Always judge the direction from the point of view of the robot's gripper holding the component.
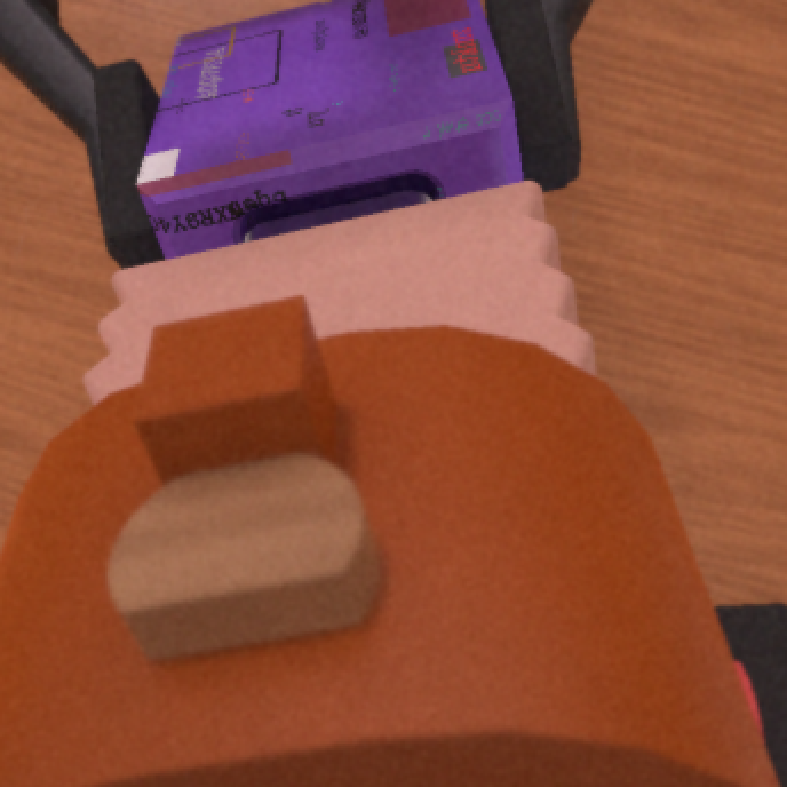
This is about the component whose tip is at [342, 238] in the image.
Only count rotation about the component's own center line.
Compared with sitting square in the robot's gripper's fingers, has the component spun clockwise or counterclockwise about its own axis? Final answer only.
Counterclockwise
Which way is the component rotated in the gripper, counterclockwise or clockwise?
Counterclockwise
